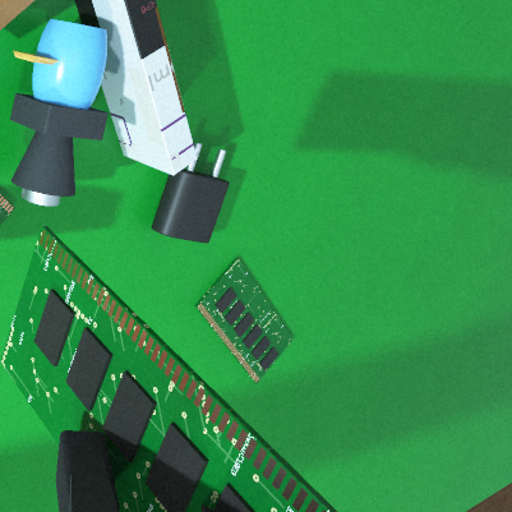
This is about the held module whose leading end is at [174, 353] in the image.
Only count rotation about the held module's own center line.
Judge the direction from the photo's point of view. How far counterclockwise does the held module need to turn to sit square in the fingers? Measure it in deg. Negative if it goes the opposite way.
-27
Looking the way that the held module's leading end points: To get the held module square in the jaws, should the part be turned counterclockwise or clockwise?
Counterclockwise
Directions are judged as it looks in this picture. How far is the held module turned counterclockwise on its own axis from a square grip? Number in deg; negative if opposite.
+27
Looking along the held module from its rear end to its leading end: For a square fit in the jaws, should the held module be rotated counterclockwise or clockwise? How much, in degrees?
Counterclockwise, 27 degrees
